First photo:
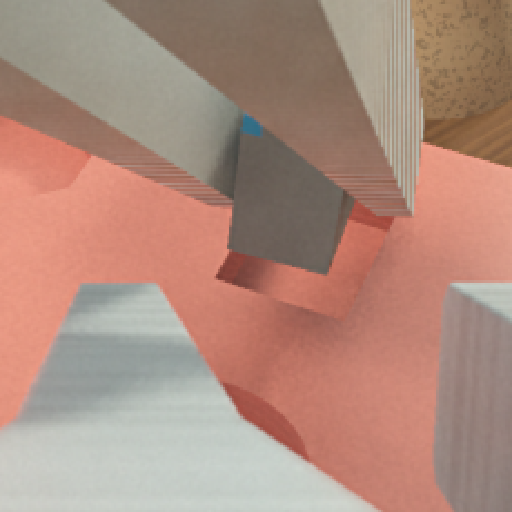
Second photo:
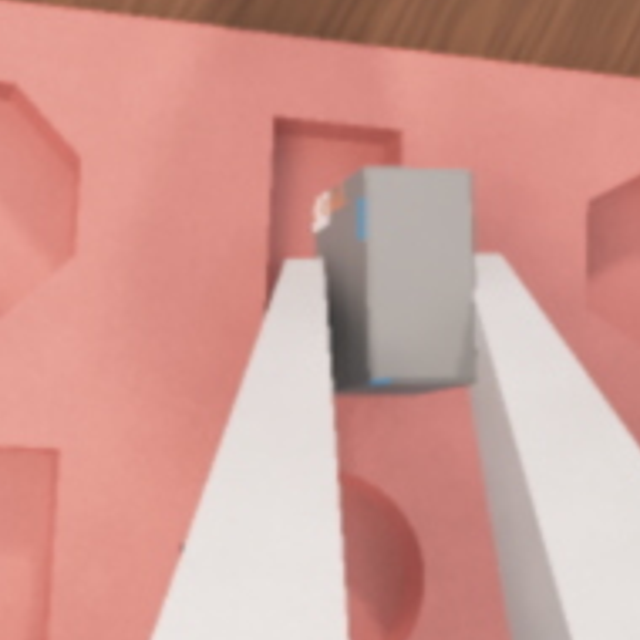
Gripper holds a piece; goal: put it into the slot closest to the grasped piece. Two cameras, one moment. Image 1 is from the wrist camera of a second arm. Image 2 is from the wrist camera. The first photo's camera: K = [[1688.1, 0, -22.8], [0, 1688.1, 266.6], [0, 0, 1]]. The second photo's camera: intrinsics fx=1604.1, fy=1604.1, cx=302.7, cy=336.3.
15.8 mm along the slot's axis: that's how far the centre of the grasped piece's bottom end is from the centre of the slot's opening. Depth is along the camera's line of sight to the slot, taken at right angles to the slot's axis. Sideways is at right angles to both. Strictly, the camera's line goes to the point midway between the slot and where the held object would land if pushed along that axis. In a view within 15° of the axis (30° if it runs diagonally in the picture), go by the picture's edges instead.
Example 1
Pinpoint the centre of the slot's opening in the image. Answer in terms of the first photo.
(314, 232)
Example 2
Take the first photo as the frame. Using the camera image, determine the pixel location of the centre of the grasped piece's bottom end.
(301, 204)
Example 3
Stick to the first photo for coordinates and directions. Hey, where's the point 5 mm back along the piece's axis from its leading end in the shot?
(305, 177)
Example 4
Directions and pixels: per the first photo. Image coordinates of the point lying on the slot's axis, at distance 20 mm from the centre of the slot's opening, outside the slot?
(332, 130)
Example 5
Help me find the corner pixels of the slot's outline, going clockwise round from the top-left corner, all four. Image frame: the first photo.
(286, 152), (408, 188), (344, 321), (214, 278)
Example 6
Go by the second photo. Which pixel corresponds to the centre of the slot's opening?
(334, 230)
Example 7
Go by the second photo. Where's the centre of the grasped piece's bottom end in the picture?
(363, 299)
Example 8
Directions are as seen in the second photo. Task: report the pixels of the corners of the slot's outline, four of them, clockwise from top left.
(273, 115), (403, 130), (396, 345), (263, 334)
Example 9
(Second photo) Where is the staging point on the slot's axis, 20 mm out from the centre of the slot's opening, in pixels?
(375, 203)
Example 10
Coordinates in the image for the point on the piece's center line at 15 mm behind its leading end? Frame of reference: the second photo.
(397, 285)
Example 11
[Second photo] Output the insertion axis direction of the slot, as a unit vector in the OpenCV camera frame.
[-0.25, 0.12, 0.96]
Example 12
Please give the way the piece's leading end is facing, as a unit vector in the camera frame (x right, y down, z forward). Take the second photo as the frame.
[-0.25, 0.10, 0.96]
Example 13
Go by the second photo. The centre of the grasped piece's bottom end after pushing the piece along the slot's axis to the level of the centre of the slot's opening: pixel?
(332, 314)
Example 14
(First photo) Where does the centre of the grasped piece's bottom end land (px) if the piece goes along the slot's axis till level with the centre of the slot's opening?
(287, 284)
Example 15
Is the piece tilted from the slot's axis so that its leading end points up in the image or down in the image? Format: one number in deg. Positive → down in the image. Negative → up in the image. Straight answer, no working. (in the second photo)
-1
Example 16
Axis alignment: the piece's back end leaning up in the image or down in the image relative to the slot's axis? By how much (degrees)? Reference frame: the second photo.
1° down
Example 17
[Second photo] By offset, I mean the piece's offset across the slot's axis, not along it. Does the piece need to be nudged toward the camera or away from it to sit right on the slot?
Away from it
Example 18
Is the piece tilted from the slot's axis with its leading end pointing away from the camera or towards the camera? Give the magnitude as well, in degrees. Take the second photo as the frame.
1° away
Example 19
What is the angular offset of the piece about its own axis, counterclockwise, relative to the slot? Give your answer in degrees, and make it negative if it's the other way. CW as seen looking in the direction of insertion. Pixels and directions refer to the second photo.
4
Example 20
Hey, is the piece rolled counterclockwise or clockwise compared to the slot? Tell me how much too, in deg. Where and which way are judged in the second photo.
4° counterclockwise
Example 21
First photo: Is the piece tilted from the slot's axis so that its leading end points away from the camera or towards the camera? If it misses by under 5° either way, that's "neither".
neither
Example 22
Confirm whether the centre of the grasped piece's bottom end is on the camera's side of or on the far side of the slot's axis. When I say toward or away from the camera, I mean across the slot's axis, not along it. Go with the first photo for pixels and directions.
camera's side
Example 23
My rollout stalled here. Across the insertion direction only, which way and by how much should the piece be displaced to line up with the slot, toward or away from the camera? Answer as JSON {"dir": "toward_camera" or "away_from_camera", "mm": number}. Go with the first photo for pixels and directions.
{"dir": "away_from_camera", "mm": 12}
